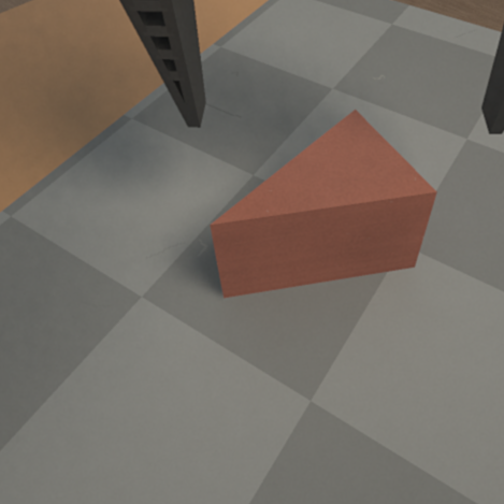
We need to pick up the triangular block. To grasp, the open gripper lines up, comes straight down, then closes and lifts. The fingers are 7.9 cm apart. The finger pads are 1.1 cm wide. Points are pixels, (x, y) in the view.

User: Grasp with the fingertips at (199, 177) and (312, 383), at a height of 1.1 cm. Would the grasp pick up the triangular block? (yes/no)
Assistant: yes
